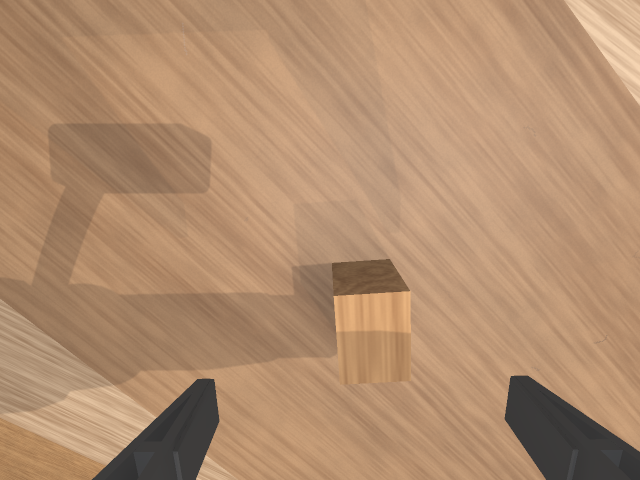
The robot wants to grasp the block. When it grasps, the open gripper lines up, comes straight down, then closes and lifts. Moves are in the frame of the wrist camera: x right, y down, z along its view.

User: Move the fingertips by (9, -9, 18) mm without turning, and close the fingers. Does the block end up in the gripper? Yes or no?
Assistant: No
